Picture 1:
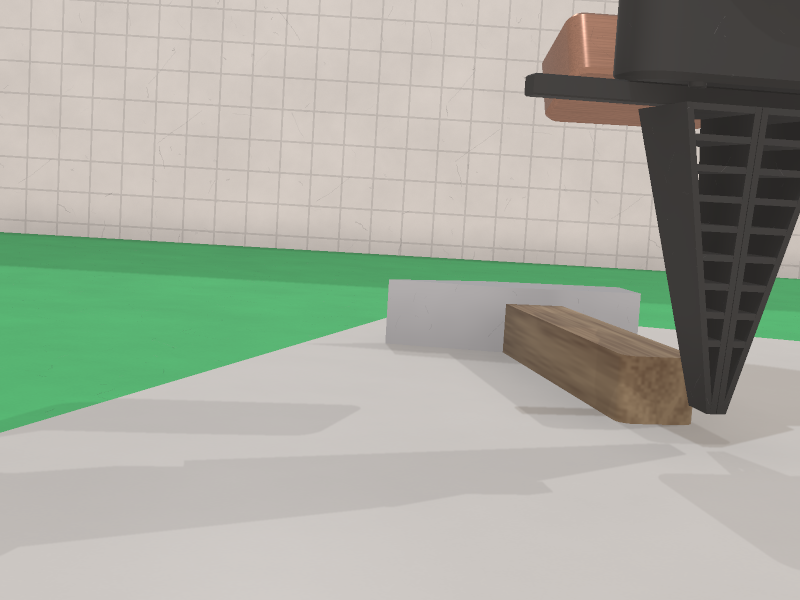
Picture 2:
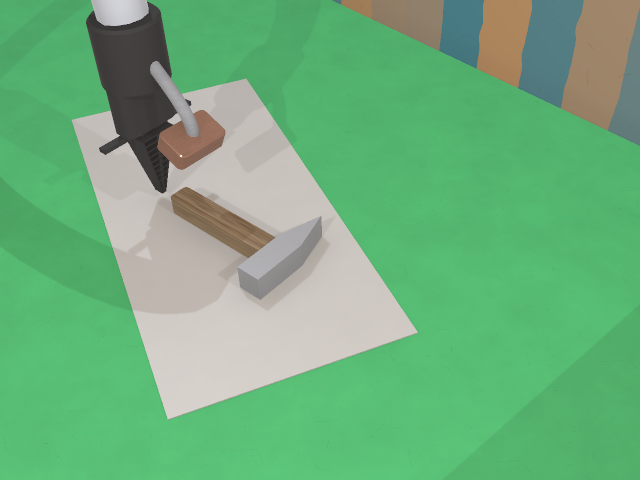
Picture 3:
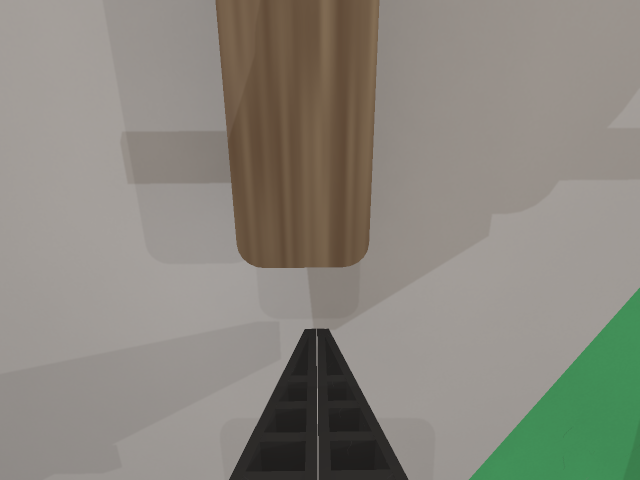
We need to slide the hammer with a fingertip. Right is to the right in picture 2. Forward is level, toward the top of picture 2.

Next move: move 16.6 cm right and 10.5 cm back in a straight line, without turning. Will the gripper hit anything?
Yes
